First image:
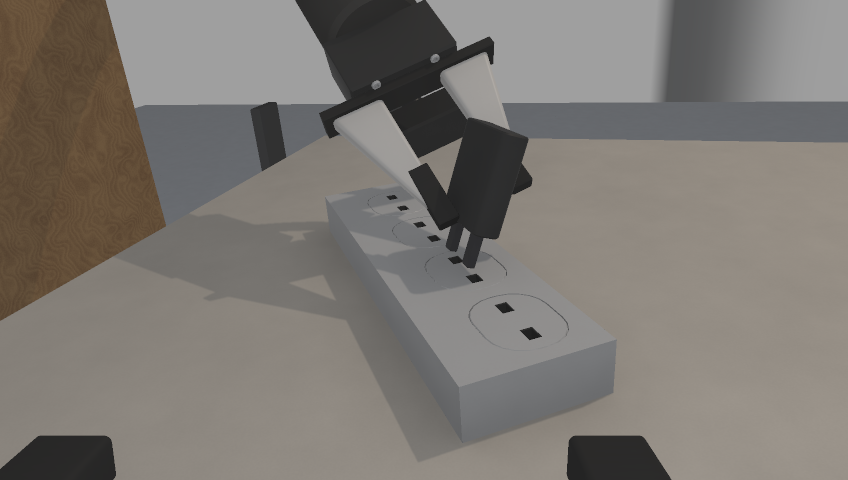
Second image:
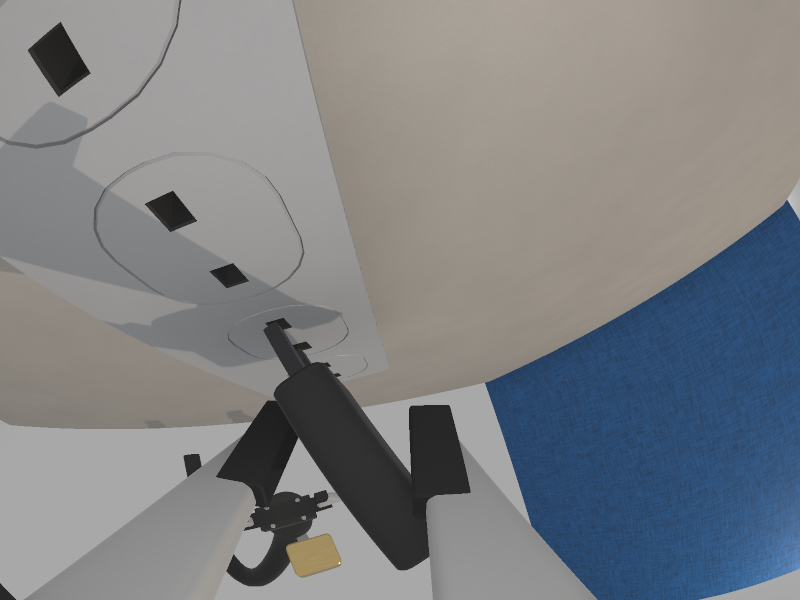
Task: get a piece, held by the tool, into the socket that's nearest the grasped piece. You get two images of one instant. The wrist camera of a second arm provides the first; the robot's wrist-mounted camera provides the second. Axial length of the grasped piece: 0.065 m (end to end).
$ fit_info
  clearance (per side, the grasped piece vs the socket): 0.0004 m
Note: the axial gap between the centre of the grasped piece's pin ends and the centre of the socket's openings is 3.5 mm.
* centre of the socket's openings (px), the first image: (464, 268)
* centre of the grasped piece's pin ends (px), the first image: (459, 257)
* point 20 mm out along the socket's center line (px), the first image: (462, 230)
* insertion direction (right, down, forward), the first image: [0.07, 0.91, 0.41]
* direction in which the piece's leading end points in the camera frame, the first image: [-0.25, 0.93, 0.27]
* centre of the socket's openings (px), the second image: (291, 337)
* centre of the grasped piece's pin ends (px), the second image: (286, 342)
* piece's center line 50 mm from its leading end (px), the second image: (387, 490)
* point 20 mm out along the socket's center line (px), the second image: (303, 399)
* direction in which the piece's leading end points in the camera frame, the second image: [-0.60, -0.72, 0.35]
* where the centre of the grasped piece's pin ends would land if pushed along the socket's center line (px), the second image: (284, 331)
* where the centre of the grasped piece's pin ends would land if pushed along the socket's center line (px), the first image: (459, 264)
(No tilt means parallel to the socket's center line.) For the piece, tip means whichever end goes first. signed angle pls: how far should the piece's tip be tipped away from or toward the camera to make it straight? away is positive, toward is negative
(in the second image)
-7°
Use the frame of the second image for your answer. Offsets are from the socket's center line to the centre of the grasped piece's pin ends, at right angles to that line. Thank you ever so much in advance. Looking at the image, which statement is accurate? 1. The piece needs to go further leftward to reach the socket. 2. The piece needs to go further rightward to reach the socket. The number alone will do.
2
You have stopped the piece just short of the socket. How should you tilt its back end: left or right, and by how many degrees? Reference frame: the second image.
Left, 19°
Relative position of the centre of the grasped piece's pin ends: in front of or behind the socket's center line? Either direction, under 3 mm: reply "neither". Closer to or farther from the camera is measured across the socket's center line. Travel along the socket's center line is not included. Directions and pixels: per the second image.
in front
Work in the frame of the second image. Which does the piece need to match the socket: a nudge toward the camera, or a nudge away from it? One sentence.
It needs a nudge away from the camera.
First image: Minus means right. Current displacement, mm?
2.5 mm
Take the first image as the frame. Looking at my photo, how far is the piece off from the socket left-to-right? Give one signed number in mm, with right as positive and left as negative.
-2.5 mm
